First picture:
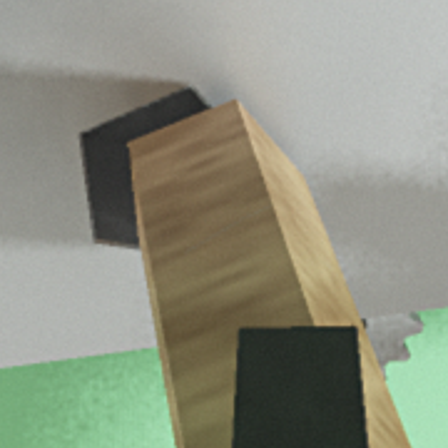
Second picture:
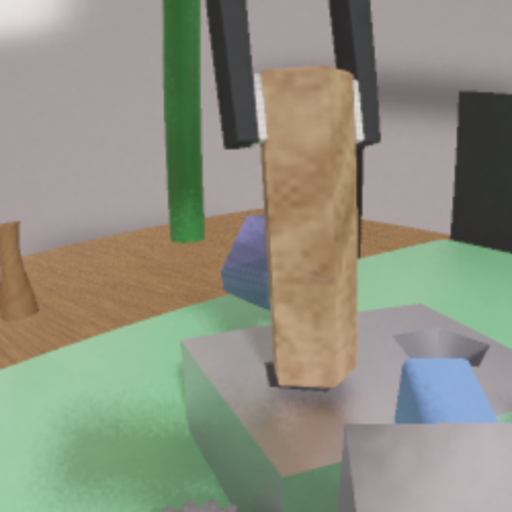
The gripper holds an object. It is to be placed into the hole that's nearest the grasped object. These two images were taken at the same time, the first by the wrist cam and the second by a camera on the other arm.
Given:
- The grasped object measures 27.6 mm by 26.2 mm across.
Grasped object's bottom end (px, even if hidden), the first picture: (210, 184)
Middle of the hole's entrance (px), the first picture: (168, 180)
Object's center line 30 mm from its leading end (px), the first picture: (239, 290)
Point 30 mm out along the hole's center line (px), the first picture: (198, 278)
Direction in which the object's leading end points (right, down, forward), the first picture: [-0.19, -0.65, 0.74]
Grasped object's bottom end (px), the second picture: (312, 371)
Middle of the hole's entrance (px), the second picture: (304, 372)
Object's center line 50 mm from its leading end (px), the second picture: (307, 213)
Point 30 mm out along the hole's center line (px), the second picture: (305, 284)
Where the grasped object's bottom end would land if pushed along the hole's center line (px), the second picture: (312, 379)
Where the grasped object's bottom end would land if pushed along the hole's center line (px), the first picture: (207, 176)

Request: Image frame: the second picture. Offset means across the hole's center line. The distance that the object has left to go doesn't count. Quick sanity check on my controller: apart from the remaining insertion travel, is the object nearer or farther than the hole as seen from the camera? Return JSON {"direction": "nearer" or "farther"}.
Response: {"direction": "nearer"}

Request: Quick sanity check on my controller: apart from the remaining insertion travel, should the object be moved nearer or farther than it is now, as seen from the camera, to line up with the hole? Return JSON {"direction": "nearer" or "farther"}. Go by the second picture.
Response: {"direction": "farther"}

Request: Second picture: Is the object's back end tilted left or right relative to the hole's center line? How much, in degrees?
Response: Left, 3°

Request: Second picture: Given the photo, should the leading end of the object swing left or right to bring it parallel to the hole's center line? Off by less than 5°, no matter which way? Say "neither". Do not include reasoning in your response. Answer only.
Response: neither

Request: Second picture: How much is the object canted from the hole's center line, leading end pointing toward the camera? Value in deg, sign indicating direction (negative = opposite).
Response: +1

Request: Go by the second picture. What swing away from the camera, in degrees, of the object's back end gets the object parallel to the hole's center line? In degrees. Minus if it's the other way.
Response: -1

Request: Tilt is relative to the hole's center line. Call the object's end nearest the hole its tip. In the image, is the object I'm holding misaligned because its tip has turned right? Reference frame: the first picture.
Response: Yes

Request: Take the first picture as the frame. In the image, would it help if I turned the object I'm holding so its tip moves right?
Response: No
